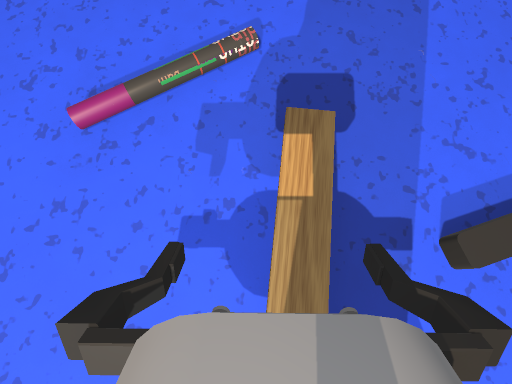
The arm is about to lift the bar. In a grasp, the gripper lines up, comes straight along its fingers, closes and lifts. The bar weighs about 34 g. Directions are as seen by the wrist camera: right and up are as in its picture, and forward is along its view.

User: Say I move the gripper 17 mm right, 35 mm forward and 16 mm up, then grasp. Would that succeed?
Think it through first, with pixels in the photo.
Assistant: Open fingertips: [227, 211] and [369, 212]
Their height above the table: 10 mm
Way in: clear.
The fingers overlap it by 7 mm from their tips.
Width at the pads: 33 mm
Once gripped, the pads press on it about 5° from head-on.
Weight: about 34 g
Center of mass: [302, 215]
The pads can hold that.
Answer: Yes

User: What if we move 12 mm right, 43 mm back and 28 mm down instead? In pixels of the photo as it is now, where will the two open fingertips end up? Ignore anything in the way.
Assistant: [188, 364] and [455, 368]

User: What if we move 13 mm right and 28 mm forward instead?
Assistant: [220, 240] and [367, 241]
